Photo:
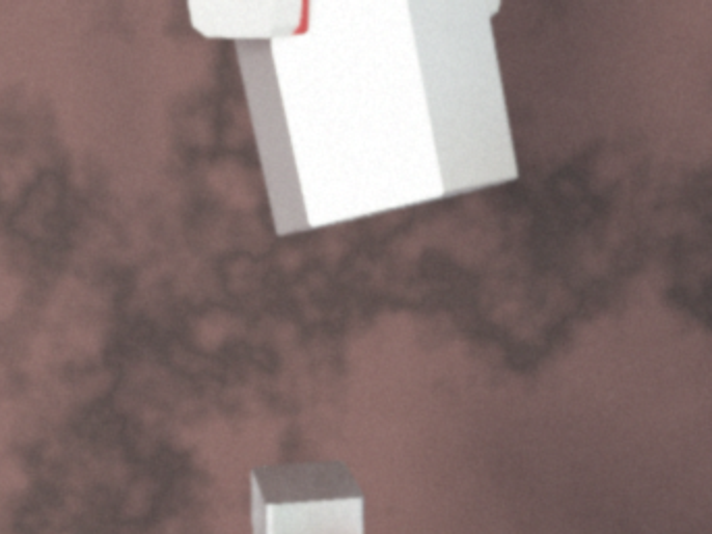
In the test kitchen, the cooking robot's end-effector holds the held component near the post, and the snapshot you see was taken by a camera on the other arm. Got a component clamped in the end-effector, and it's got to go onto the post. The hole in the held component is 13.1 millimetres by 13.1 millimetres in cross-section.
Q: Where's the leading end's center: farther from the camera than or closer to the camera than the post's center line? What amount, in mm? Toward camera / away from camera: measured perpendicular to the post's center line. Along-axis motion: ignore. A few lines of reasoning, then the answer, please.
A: Leading end at (393, 208), post at (306, 481)
Gap along the axis ≈ 32.5 mm
Pushed straight on, it lands at (386, 445)
Its miss has a component of 37.4 px farther from the camera
Scale that way ≈ 2.85 px/mm
Offset = 37.4 / 2.85 = 13.1 mm
Answer: 13.1 mm farther
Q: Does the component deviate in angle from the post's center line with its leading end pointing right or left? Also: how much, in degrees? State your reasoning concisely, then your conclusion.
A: Leading end at (393, 208)
20 mm back along its center line: (361, 47)
If it were straight, that would be at (398, 40)
The difference has a component of 36.5 px left
At about 8.21 px/mm, that's 36.5 / 8.21 = 4.4 mm
Its back end leans asin(4.4 / 20) = 13° that way, so its leading end points right
Answer: 13° right
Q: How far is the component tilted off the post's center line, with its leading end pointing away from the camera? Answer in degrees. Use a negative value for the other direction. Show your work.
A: If it were straight, the component would be seen about 80° from end-on
It's seen about 91° from end-on
Its back end leans 91 - 80 = 11° farther from the camera, so its leading end points closer to the camera
Answer: -11
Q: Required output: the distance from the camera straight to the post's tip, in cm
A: 15.1 cm
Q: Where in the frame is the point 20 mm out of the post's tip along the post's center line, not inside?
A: (306, 332)
